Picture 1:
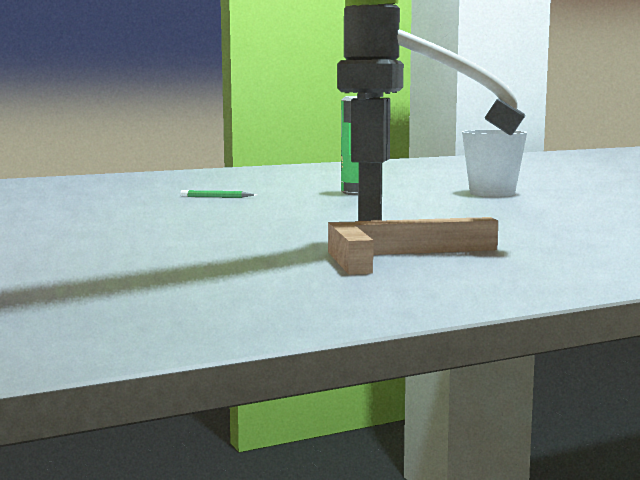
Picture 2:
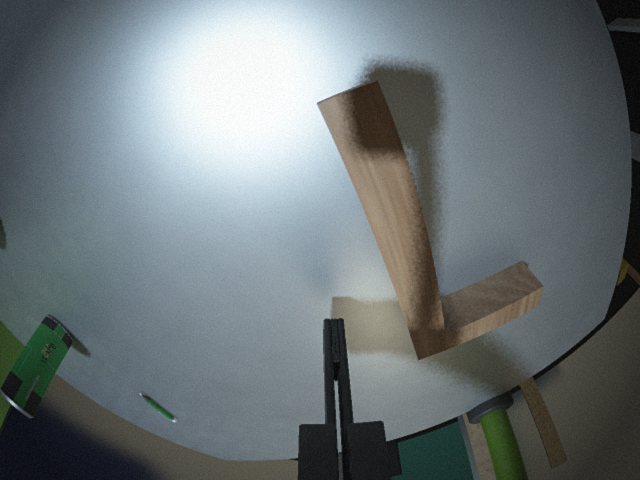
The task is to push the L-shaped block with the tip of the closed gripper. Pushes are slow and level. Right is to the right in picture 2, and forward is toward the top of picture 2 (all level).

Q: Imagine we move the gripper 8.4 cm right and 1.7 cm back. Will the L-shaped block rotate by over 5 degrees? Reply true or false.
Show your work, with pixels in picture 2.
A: The push goes from (332, 330) to (452, 335).
In picture 2, it goes mostly right.
The center of mass is at (439, 275). Projected to the push's height, it's at (442, 282).
The push's line passes below the center of mass.
Pushing right, below the center of mass, turns it counterclockwise.
Answer: true

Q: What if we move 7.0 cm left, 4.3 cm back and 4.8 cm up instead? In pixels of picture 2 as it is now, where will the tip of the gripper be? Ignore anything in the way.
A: (221, 422)
